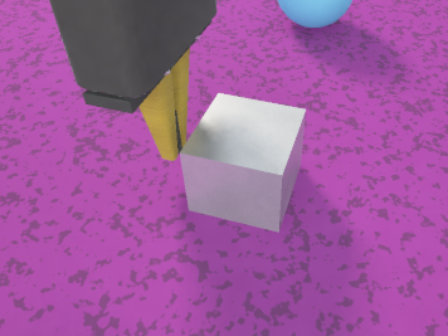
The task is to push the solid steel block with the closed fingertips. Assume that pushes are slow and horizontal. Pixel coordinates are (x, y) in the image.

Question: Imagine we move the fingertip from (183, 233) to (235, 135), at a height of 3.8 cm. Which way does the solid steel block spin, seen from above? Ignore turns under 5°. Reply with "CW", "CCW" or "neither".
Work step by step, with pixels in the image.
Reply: In the image, it goes mostly up.
The center of mass is at (247, 159). Projected to the push's height, it's at (247, 136).
The push's line passes left of the center of mass.
Pushing up, left of the center of mass, turns it clockwise.
Answer: CW
